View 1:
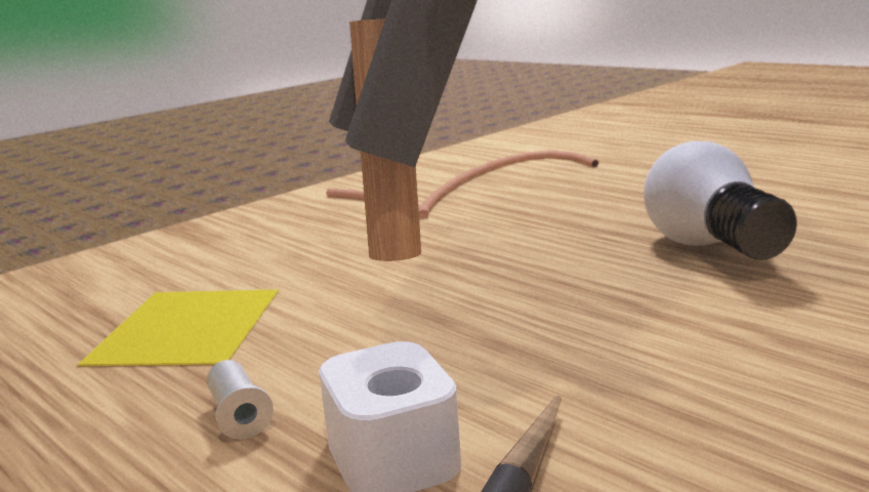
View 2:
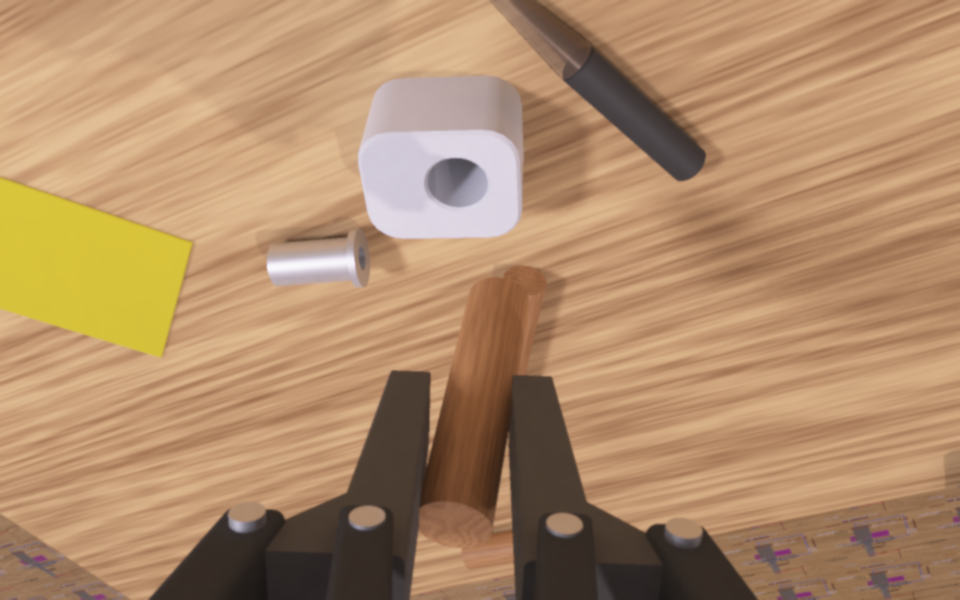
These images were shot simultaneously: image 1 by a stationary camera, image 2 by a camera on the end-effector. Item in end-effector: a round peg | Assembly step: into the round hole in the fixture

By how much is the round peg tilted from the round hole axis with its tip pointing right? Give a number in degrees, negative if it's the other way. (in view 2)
+6
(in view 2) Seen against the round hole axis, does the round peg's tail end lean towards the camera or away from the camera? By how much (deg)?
2 degrees towards
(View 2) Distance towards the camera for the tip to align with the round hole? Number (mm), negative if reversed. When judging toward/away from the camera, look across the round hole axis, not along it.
-1.4
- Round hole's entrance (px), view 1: (394, 380)
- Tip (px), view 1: (395, 254)
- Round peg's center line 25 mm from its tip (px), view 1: (387, 149)
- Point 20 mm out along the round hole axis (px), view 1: (387, 312)
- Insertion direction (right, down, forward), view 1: [0.07, 0.94, 0.33]
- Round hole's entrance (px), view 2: (457, 184)
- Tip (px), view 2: (498, 300)
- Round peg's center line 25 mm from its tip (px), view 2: (480, 390)
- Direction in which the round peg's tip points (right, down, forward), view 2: [0.15, -0.66, 0.74]
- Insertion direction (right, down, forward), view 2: [0.05, -0.69, 0.72]
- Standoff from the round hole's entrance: 39.7 mm
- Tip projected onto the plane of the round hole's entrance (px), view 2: (505, 184)
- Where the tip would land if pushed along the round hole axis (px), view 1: (408, 400)
